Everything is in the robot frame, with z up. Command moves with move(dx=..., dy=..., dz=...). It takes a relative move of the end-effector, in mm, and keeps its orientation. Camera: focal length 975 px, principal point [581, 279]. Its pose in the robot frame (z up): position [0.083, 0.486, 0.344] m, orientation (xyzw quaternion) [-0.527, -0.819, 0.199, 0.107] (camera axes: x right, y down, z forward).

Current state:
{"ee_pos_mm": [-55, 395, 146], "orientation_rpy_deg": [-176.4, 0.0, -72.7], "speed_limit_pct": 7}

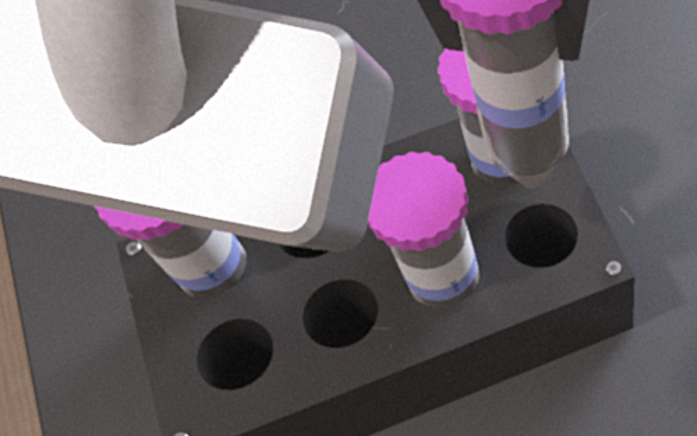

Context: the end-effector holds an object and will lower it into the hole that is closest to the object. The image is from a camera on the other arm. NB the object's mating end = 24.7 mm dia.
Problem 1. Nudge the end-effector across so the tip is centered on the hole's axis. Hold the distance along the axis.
move(dx=0, dy=0, dz=0)
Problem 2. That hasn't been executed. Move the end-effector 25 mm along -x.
move(dx=-25, dy=0, dz=0)
